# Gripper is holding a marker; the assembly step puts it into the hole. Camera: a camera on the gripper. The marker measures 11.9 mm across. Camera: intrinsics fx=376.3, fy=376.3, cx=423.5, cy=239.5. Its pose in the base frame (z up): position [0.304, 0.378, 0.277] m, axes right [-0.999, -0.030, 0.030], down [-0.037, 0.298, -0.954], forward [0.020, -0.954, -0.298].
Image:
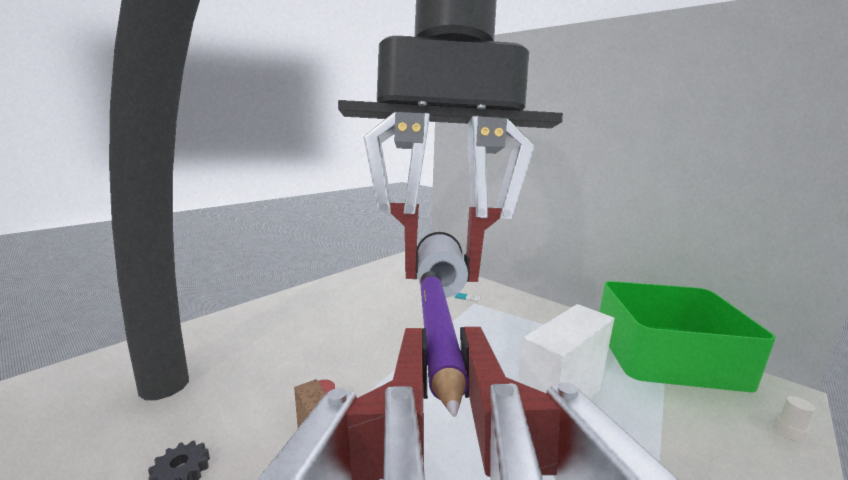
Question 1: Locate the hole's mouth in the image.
(442,275)
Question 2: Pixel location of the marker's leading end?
(430,280)
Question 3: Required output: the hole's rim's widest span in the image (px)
27 px
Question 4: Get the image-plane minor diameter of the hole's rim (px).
25 px
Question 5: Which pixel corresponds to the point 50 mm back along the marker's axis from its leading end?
(436,313)
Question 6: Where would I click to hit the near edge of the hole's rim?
(441,262)
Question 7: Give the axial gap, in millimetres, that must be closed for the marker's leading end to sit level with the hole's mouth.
8.8 mm
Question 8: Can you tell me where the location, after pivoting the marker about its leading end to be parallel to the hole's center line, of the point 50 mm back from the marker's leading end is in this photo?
(434,321)
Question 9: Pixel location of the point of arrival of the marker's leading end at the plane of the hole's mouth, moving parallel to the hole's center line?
(429,275)
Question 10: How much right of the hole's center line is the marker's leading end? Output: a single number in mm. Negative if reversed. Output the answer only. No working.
-7.7
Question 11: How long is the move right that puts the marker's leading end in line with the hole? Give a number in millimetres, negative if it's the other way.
+7.7
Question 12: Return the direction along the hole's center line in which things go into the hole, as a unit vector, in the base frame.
[0.05, -1.00, -0.04]
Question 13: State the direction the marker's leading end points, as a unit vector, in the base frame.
[0.06, -0.99, -0.12]
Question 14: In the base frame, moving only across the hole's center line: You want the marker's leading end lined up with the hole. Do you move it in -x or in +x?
-x
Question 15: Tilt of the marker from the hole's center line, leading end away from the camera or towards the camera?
Away
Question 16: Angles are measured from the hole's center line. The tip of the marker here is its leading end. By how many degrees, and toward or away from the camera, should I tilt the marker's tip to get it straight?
4 degrees, toward the camera.
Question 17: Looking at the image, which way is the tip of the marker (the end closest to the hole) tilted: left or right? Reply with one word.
left
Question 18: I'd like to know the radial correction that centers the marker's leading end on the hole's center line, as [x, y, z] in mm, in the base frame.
[-7.8, -0.4, 0.3]
